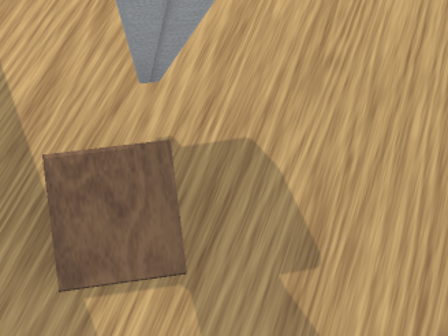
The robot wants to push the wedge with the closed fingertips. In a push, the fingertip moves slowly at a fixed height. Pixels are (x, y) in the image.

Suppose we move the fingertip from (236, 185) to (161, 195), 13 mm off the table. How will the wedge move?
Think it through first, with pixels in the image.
In the image, it goes mostly left.
The center of mass is at (111, 203).
The push's line passes through the center of mass.
Pushing left, through the center of mass, slides it with almost no turn.
Answer: It slides along with almost no turn.
